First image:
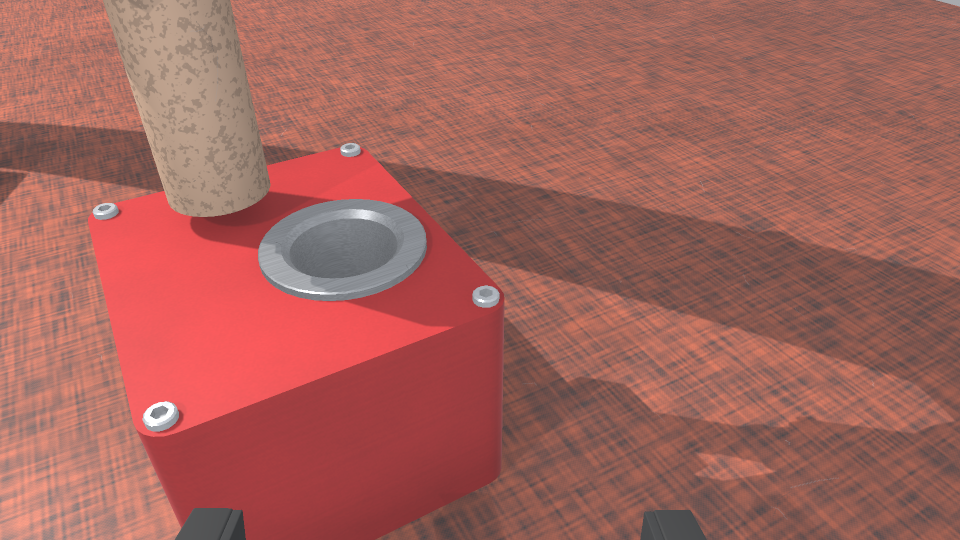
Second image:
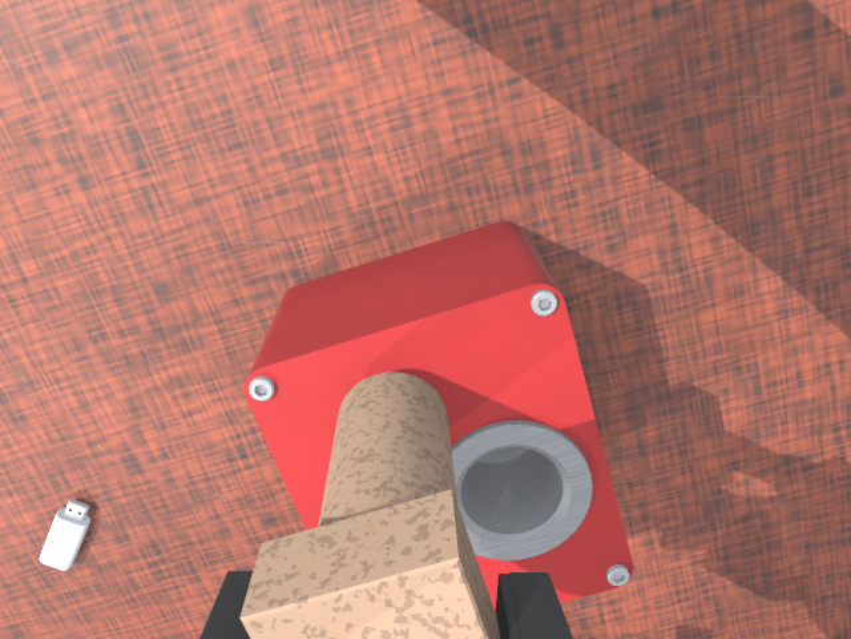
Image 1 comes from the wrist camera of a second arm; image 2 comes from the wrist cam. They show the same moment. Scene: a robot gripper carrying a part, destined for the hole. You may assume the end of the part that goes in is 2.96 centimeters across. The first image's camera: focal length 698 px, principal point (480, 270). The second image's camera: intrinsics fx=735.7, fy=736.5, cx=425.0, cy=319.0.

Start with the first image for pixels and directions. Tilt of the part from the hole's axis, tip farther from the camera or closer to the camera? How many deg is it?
1° closer
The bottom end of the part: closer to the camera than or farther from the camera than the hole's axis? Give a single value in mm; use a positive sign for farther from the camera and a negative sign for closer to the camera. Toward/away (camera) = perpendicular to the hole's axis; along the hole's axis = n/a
32
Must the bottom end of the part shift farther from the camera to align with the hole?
No
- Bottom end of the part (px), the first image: (220, 191)
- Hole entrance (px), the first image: (343, 241)
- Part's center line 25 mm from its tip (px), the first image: (198, 112)
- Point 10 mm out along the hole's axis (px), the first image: (338, 211)
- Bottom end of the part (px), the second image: (392, 422)
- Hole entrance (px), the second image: (512, 495)
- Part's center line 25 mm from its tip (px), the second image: (391, 472)
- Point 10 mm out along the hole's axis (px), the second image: (518, 516)
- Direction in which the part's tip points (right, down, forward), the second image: [-0.03, -0.35, 0.94]
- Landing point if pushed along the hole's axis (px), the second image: (393, 413)
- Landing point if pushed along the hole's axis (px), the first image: (223, 205)
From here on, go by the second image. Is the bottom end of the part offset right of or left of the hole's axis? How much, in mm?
31 mm left
